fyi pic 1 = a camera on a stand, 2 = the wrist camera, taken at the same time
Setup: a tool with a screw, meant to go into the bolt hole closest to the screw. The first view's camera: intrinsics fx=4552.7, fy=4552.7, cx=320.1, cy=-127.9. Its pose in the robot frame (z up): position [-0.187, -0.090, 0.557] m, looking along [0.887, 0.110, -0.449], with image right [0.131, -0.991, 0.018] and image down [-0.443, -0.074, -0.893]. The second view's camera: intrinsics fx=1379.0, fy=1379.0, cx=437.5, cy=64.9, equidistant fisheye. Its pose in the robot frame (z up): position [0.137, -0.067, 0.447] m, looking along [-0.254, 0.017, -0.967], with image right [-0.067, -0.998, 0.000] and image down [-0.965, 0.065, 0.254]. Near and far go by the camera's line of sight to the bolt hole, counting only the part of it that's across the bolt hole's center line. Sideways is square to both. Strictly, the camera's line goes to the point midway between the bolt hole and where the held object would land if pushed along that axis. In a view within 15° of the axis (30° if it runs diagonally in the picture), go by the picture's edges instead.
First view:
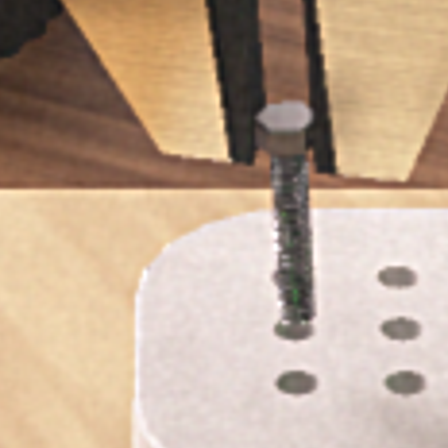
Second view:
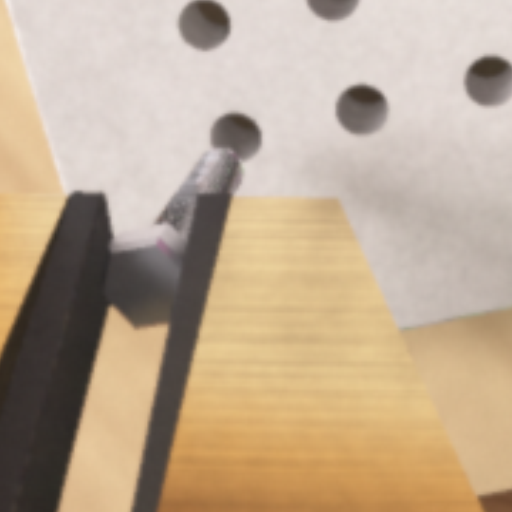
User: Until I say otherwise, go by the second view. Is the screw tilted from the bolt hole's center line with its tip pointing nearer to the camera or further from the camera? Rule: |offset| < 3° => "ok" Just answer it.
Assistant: ok
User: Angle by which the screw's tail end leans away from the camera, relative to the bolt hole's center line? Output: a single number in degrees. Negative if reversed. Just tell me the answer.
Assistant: 2
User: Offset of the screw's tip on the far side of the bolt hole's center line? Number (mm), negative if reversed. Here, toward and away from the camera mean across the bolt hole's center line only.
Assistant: 0
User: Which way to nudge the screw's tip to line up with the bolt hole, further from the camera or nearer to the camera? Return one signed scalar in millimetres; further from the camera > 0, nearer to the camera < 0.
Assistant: 0
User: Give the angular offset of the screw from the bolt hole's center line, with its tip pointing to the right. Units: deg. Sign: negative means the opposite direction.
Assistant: 3
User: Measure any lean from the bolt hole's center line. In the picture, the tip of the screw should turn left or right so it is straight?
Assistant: left
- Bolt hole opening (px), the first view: [297, 383]
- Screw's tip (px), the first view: [297, 316]
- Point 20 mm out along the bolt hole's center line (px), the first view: [301, 161]
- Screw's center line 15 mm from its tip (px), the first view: [288, 147]
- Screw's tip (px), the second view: [220, 169]
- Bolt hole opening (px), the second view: [235, 137]
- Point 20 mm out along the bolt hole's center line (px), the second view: [182, 255]
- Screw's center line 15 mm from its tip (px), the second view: [159, 265]
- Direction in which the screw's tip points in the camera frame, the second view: [0.06, -0.25, 0.97]
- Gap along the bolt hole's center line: 6 mm
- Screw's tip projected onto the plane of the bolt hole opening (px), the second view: [234, 139]
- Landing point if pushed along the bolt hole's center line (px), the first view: [296, 383]
